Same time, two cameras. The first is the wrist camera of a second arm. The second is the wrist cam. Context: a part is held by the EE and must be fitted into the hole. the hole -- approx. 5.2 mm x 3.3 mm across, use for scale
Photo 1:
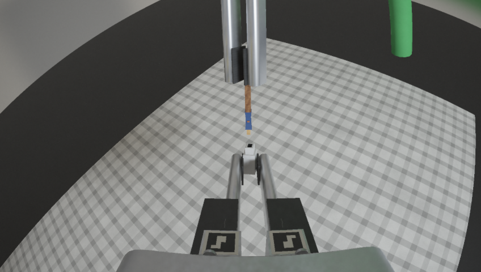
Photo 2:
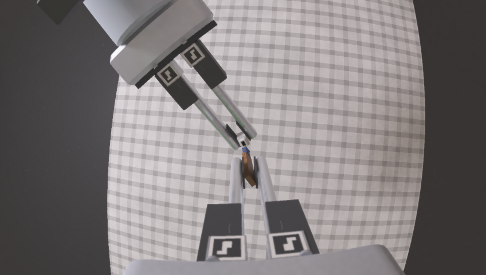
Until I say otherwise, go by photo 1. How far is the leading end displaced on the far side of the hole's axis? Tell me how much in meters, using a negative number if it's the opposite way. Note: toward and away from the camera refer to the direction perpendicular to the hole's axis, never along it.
+0.0018
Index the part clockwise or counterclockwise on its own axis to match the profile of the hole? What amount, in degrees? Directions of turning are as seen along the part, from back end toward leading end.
Hard to tell from this view: probably between 53 degrees clockwise and 0 degrees. A closer look or another angle would help.
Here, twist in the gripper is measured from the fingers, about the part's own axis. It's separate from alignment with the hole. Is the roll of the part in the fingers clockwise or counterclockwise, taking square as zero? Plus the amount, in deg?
Can't tell exactly from this view: somewhere between 15 degrees clockwise and 38 degrees counterclockwise. I'd look again from closer, or from another side.
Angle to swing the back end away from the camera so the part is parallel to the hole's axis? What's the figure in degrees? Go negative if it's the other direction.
-4
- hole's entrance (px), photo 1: (249, 145)
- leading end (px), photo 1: (248, 133)
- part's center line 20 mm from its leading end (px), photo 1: (248, 108)
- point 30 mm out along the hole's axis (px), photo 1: (249, 109)
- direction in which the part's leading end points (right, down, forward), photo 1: [0.02, 0.92, 0.39]
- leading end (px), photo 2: (245, 147)
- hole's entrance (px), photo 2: (243, 143)
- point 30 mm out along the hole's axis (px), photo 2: (244, 154)
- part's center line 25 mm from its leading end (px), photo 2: (247, 159)
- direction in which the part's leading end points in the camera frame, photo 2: [-0.07, -0.35, 0.93]
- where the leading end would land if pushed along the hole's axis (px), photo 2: (245, 144)
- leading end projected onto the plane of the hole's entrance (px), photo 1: (248, 144)
